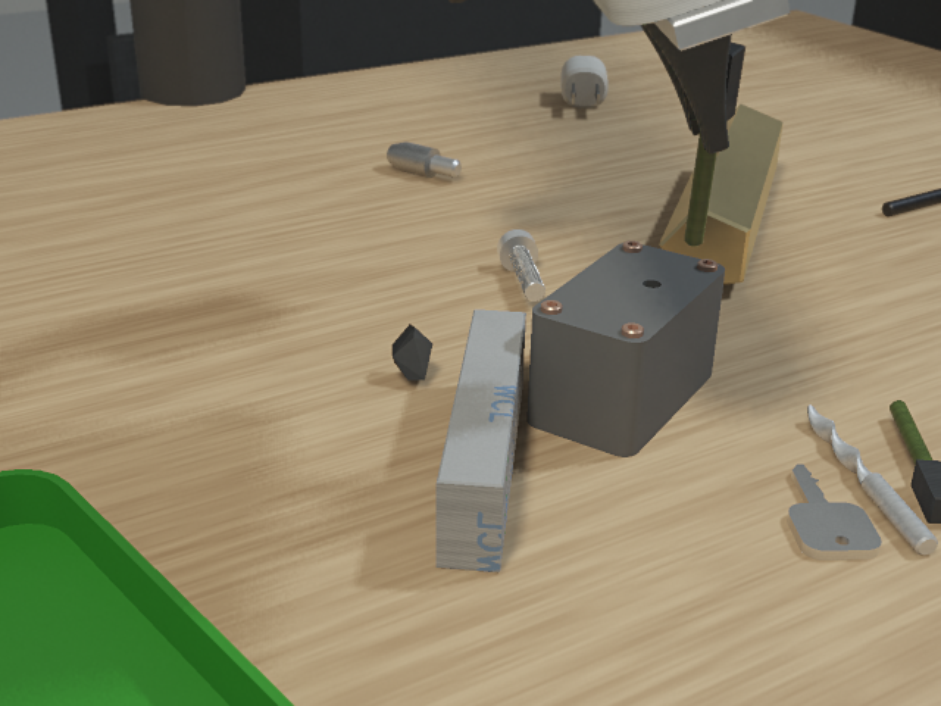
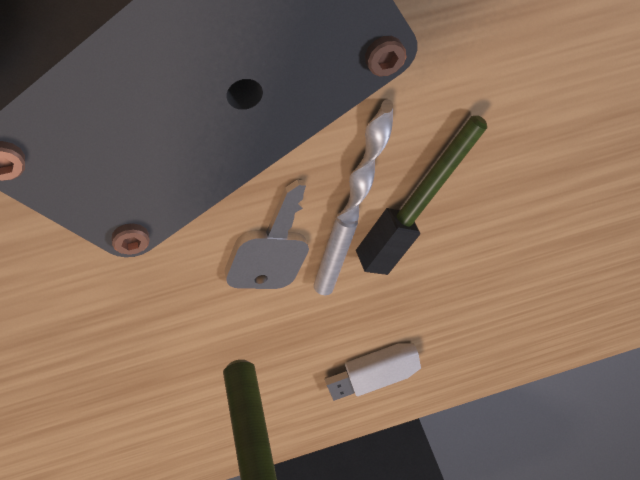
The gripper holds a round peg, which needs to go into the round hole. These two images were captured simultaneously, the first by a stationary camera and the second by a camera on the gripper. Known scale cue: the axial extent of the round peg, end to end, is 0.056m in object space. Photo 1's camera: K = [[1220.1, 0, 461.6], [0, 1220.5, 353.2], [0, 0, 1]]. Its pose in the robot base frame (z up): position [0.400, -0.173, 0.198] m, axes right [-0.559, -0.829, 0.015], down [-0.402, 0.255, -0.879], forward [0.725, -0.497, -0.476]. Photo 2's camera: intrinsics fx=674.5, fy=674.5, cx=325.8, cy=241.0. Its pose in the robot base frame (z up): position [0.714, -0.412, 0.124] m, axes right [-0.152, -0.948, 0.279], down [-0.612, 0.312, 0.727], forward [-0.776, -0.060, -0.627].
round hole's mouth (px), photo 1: [651, 283]
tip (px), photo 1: [693, 243]
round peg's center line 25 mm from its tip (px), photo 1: [705, 160]
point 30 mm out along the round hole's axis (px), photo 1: [661, 192]
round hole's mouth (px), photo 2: [244, 94]
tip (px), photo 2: [237, 364]
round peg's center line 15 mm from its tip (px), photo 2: [254, 454]
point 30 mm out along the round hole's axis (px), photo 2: [292, 233]
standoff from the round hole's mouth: 27.7 mm
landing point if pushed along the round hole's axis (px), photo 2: [209, 240]
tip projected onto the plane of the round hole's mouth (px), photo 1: [682, 333]

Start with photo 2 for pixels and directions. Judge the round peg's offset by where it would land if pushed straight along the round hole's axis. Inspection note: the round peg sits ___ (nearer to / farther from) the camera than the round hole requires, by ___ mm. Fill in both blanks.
Farther from, 30.5 mm

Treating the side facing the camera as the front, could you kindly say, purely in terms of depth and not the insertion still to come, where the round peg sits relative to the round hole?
Behind it

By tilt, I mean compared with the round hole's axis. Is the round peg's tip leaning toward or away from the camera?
It's leaning toward the camera.

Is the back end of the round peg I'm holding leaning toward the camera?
No.

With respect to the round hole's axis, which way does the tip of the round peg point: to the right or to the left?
right

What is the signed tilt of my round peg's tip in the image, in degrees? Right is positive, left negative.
3°

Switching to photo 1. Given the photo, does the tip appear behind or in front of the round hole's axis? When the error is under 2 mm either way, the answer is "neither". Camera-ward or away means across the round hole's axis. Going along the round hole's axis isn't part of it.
in front

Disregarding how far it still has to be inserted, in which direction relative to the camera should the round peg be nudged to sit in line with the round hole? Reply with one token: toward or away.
away

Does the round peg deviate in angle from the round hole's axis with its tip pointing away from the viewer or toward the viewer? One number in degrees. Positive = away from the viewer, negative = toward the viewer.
+7
